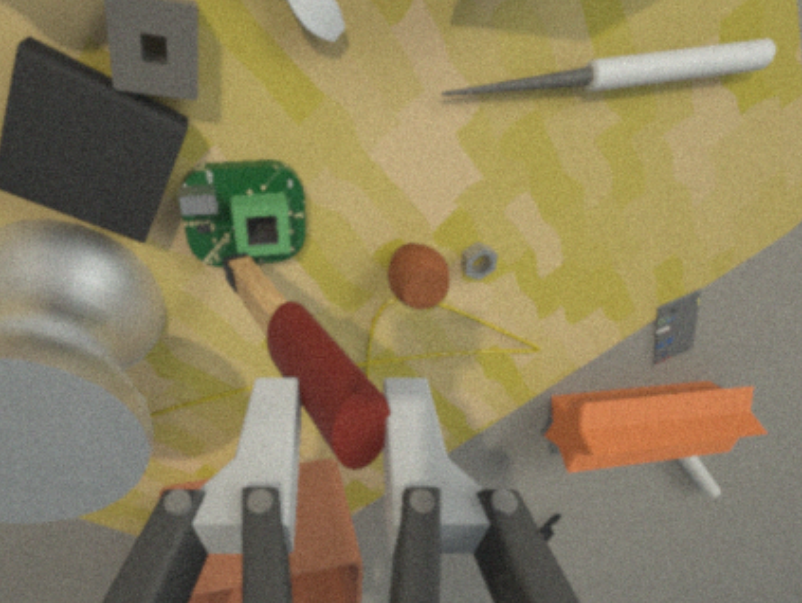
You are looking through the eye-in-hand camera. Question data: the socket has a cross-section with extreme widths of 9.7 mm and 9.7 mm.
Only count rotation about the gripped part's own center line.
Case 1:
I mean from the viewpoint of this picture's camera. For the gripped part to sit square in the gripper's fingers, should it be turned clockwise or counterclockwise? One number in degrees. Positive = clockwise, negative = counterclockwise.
3
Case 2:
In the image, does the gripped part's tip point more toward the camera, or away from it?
away
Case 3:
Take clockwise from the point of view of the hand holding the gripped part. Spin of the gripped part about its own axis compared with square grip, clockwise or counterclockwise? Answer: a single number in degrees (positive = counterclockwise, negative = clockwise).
3
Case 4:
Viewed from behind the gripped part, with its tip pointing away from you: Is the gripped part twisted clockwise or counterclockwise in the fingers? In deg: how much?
counterclockwise, 3°
